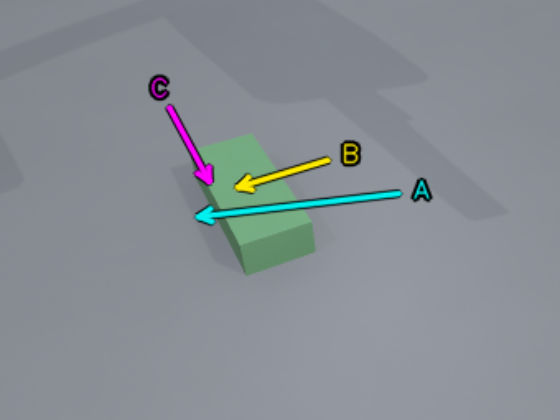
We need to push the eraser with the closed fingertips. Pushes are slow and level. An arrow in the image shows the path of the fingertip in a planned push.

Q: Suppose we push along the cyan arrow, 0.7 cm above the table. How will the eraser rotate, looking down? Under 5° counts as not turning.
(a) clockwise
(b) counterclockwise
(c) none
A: a
